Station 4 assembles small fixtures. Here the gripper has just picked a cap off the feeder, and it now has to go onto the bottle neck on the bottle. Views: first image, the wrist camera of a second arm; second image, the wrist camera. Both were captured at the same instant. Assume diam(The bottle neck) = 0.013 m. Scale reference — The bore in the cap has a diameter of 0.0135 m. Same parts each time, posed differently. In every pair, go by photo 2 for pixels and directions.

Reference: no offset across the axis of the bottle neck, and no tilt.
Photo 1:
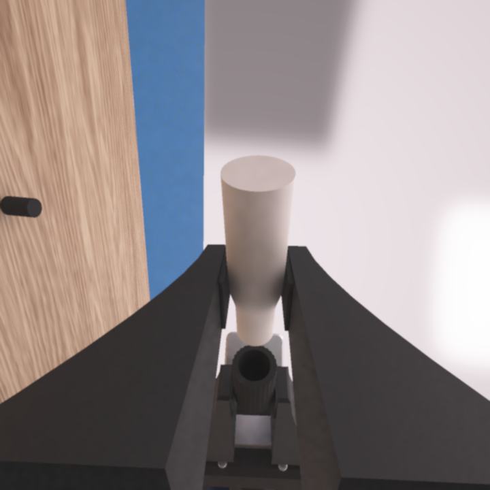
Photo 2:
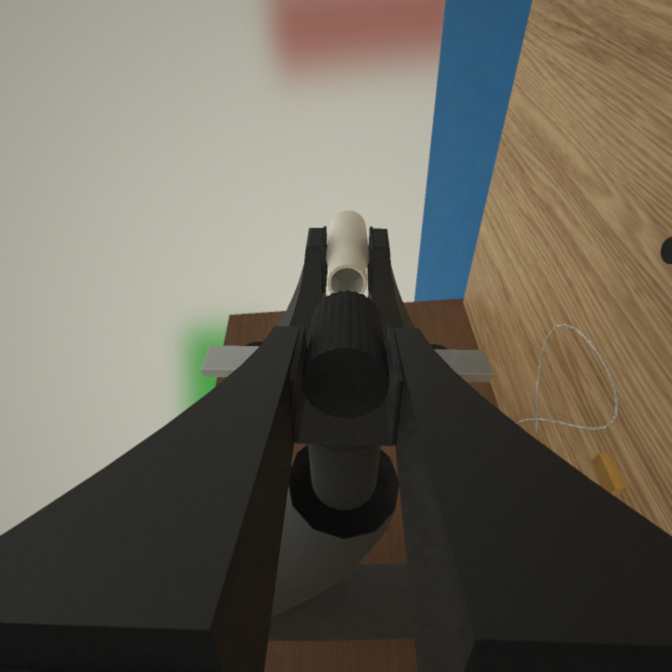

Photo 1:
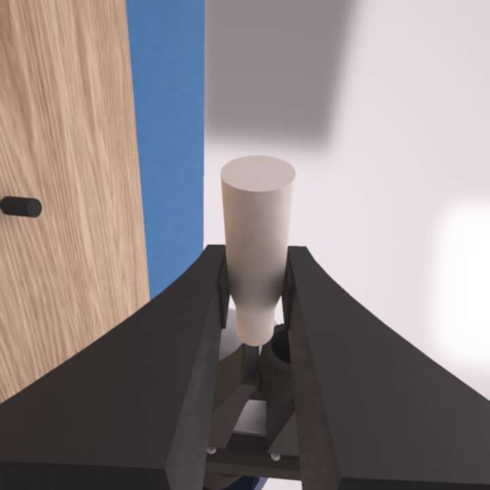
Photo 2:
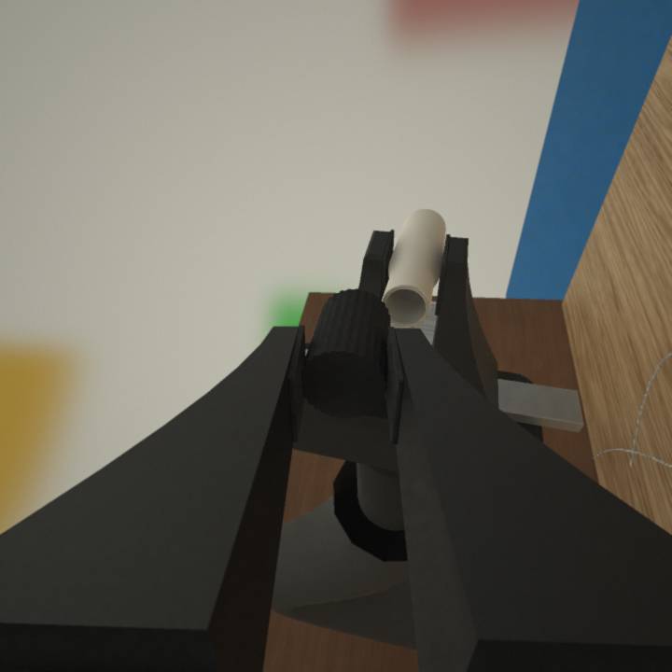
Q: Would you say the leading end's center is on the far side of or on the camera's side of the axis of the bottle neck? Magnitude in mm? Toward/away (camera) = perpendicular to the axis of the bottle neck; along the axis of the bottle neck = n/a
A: 5.9 mm to the far side
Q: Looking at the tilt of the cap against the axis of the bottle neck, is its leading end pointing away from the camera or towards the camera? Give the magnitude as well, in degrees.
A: 2° away

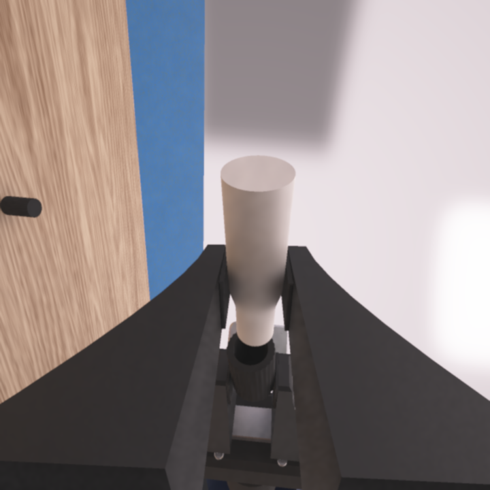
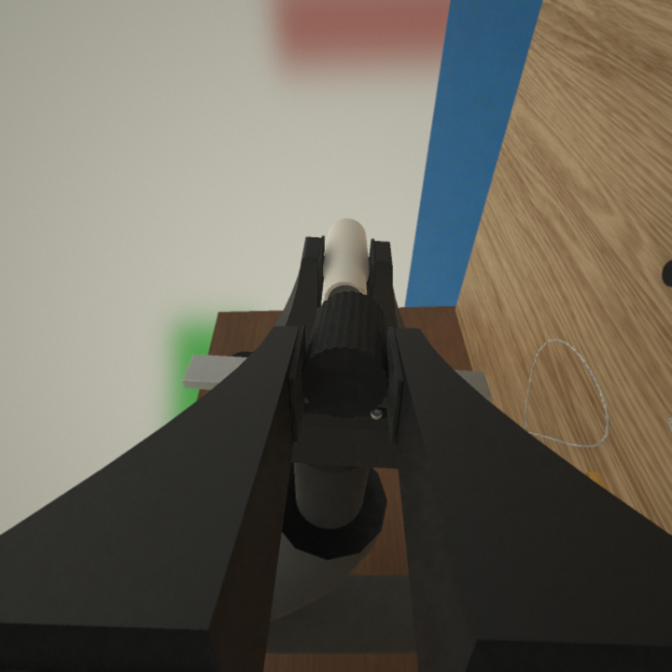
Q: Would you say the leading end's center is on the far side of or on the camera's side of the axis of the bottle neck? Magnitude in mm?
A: 0.1 mm to the far side
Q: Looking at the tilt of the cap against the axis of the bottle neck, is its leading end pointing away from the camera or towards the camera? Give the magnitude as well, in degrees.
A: 1° away

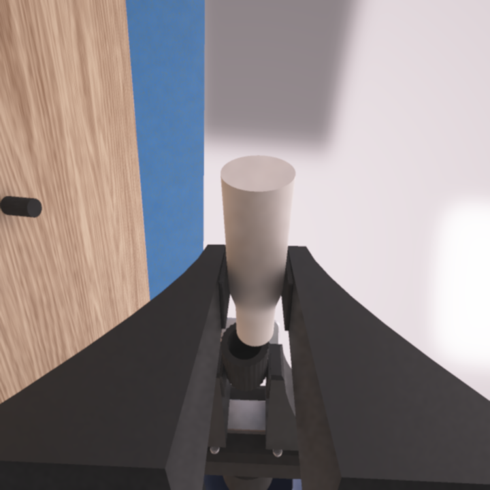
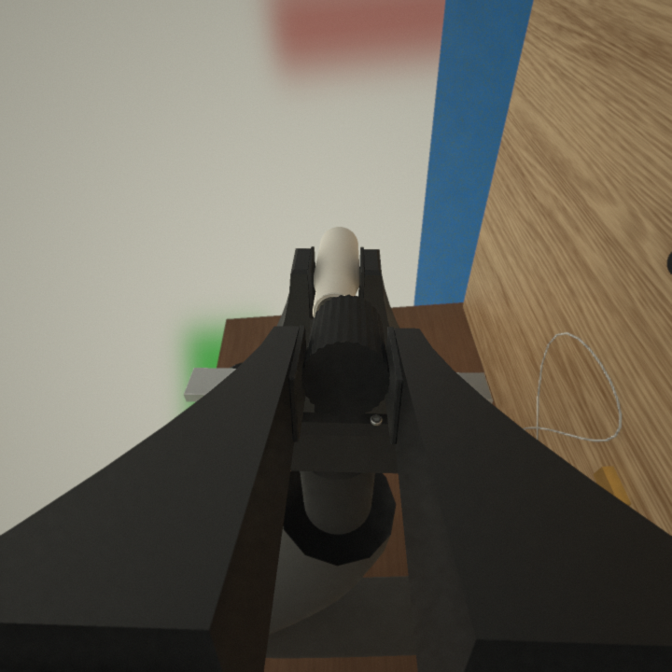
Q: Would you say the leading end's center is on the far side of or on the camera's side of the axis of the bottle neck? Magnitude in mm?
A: 1.8 mm to the camera's side
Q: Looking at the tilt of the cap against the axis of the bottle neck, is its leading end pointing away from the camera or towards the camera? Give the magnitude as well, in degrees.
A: 5° away
